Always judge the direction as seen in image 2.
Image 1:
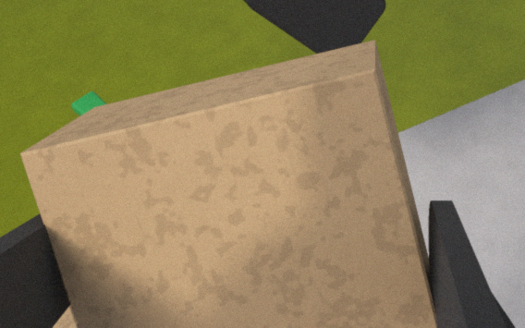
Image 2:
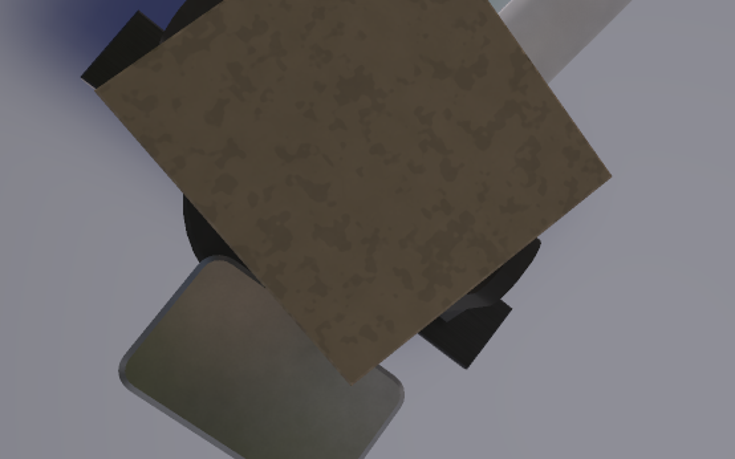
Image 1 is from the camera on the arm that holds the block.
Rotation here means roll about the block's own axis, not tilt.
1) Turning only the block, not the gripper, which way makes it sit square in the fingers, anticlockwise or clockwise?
anticlockwise
